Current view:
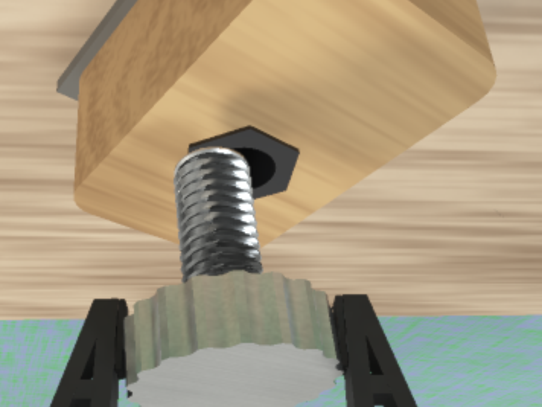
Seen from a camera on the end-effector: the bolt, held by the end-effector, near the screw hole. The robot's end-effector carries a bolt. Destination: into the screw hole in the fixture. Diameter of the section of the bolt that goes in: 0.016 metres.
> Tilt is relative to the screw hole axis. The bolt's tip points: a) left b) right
a

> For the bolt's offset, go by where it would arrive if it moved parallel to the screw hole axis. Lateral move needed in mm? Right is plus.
6.4 mm

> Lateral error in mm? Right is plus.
-6.4 mm

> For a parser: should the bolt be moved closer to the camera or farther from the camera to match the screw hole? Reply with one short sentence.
It should be moved farther from the camera.

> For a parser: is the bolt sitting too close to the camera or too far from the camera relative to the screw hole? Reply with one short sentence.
It is too close to the camera.

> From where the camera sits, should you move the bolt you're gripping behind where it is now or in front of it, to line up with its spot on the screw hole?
Behind
